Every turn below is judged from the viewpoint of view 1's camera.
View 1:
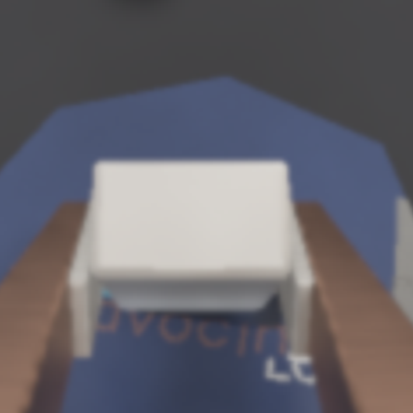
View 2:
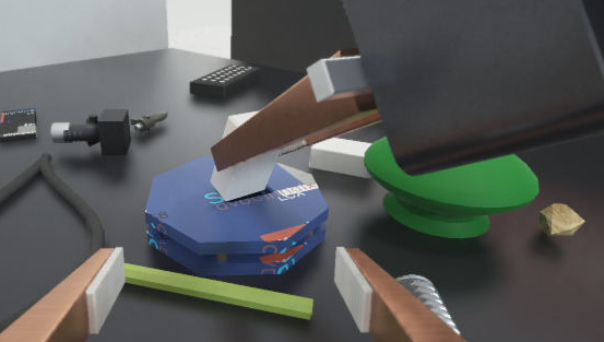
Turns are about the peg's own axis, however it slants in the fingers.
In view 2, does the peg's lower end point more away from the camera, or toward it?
Away
